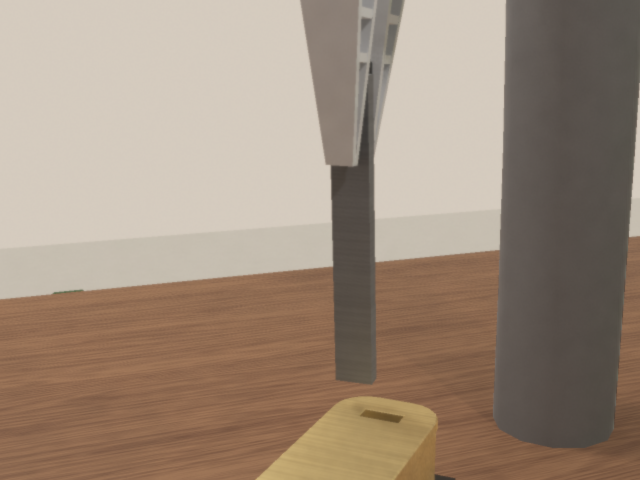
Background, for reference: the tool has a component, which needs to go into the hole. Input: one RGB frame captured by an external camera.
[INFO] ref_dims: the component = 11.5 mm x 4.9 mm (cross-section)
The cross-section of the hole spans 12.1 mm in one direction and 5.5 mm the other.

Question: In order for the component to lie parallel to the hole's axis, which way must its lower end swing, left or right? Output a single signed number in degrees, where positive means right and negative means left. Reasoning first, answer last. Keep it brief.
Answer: Lower end at (356, 379)
50 mm back along its center line: (353, 220)
If it were straight, that would be at (357, 218)
The difference has a component of 4.4 px left
At about 3.43 px/mm, that's 4.4 / 3.43 = 1.3 mm
Its top leans asin(1.3 / 50) = 1° that way, so its lower end points right
Final answer: -1
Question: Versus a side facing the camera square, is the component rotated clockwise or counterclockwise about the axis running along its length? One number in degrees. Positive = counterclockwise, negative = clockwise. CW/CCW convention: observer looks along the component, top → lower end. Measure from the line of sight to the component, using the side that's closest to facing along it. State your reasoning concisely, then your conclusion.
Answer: Across its lower end, its midline runs from (338, 376) to (374, 381)
Square to the camera, that would run from (337, 379) to (375, 378)
So it's rolled about 19° clockwise
Final answer: -19
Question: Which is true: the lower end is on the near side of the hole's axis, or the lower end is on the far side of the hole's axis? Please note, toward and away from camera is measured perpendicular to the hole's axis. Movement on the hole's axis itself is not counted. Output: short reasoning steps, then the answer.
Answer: Lower end at (356, 379), hole at (381, 415)
Gap along the axis ≈ 7.0 mm
Pushed straight in, it lands at (355, 400)
Its miss has a component of 14.2 px to the far side
Scale that way ≈ 1.35 px/mm
Offset = 14.2 / 1.35 = 10.5 mm
Final answer: Far side
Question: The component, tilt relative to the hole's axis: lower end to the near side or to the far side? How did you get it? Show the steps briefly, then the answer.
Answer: If it were straight, the component would be seen about 68° from end-on
It's seen about 65° from end-on
Its top leans 68 - 65 = 3° to the near side, so its lower end points to the far side
Final answer: Far side
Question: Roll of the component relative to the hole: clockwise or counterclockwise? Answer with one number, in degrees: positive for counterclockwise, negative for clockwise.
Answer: 3
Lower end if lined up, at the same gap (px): (381, 393)
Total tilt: 3°
